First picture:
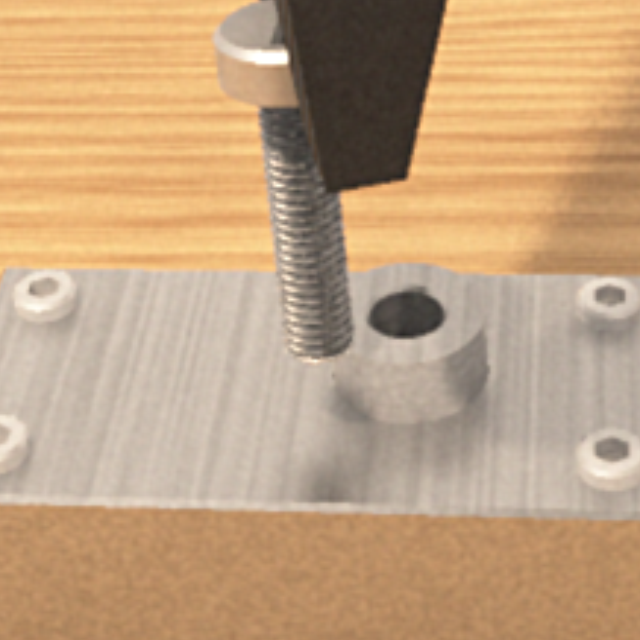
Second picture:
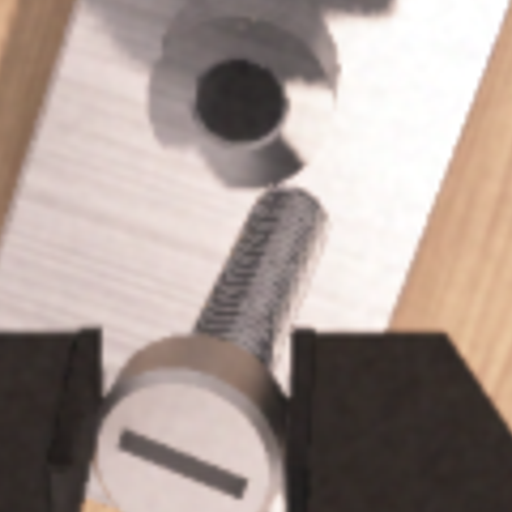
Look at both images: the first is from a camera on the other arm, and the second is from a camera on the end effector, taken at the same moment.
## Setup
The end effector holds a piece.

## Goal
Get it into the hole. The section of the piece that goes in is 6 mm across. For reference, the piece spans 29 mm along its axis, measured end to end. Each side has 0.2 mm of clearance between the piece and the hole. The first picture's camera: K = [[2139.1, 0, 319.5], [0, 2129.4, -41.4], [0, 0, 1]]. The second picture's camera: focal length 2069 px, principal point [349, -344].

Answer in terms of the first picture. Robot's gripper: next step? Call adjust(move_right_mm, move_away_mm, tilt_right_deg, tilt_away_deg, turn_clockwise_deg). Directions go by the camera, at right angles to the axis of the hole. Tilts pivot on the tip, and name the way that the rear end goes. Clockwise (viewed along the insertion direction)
adjust(7.4, 5.1, 1, -7, 0)
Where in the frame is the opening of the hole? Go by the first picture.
[406, 311]
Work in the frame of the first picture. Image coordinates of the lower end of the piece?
[320, 344]
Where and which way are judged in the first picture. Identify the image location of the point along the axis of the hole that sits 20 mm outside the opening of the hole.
[394, 116]
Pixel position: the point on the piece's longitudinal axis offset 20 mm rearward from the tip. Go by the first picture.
[297, 131]
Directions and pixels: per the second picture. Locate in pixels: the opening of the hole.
[239, 104]
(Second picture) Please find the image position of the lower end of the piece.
[290, 221]
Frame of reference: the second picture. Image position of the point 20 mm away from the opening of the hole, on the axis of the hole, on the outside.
[200, 243]
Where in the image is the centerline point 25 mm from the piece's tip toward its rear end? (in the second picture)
[201, 420]
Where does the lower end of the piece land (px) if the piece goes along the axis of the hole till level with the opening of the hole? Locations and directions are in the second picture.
[292, 211]
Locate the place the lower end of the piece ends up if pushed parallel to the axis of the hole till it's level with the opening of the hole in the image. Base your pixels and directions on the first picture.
[321, 357]
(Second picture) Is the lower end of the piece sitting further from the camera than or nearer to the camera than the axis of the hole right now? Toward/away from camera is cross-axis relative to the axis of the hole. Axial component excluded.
Further
